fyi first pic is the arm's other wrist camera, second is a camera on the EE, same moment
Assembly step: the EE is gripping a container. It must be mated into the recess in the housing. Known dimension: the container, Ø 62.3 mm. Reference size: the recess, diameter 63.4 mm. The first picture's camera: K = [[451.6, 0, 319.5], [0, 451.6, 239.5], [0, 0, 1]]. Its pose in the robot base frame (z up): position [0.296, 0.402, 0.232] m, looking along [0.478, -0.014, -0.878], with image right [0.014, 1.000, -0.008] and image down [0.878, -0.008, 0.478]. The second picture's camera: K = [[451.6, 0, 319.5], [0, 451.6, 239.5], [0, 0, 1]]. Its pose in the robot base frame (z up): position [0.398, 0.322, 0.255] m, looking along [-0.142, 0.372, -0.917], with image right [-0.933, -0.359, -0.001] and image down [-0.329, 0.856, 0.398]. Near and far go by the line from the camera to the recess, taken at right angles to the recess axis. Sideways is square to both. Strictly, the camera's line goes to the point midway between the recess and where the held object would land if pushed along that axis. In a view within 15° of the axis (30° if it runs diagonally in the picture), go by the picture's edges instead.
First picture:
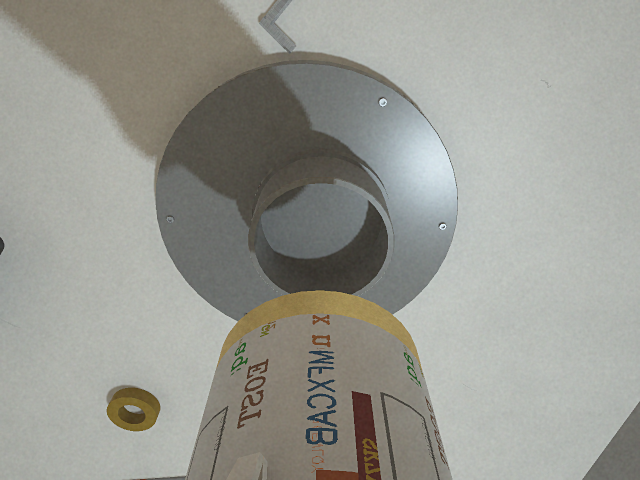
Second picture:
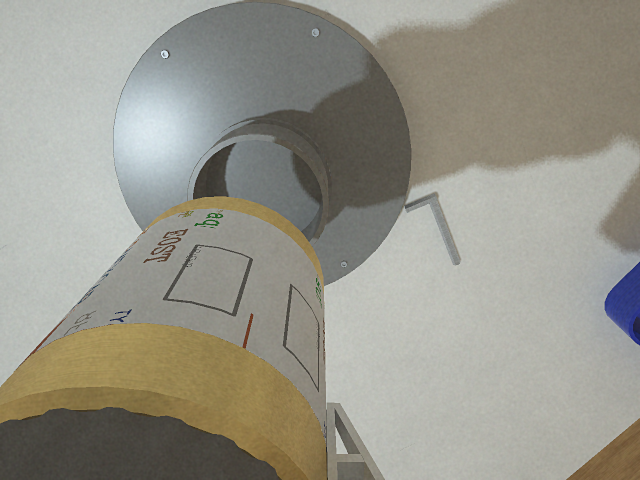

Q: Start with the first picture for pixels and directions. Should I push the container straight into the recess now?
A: Yes. It's lined up and straight, so slide it straight in.

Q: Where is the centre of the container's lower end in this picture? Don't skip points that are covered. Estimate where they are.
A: (319, 368)

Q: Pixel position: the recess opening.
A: (321, 246)

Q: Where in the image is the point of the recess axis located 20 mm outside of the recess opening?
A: (320, 268)

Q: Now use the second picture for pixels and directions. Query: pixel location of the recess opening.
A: (258, 205)

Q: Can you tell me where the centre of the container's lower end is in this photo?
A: (228, 285)

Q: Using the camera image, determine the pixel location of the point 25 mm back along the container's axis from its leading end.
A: (212, 330)

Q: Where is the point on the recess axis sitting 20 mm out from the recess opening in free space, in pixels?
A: (252, 219)

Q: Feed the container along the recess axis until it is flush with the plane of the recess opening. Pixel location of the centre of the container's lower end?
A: (259, 205)

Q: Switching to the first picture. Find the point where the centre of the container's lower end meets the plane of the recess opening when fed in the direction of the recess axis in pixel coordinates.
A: (320, 245)

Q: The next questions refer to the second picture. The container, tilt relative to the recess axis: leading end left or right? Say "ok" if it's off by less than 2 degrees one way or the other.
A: ok
